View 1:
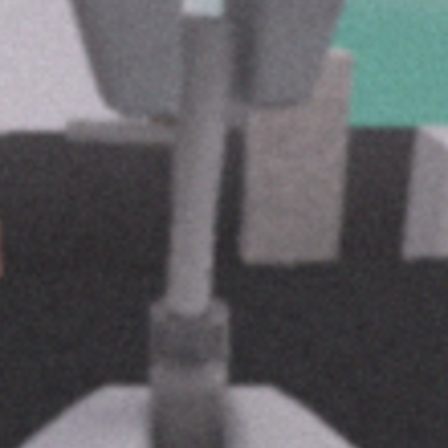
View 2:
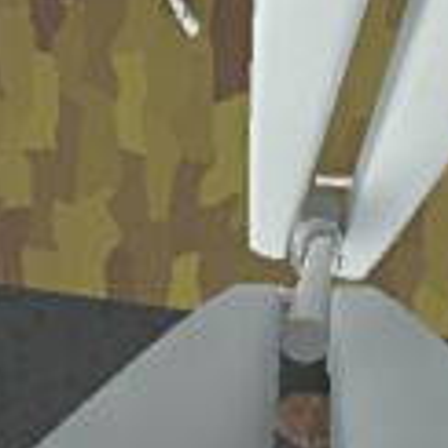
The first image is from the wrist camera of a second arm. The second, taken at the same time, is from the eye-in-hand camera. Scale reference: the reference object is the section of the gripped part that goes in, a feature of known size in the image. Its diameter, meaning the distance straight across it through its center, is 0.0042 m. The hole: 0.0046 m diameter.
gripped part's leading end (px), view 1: (187, 307)
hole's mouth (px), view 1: (189, 308)
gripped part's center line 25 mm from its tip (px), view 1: (202, 68)
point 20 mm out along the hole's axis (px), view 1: (190, 126)
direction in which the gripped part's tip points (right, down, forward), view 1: [-0.05, 0.94, 0.33]
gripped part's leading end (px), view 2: (322, 248)
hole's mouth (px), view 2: (316, 259)
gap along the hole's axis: 1 mm
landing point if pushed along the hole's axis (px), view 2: (322, 245)
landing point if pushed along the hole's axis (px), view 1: (187, 318)
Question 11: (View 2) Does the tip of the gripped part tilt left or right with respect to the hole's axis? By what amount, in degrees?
right, 4°
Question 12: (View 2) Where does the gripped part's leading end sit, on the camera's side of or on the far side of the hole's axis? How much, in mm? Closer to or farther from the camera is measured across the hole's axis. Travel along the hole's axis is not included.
camera's side, 2 mm
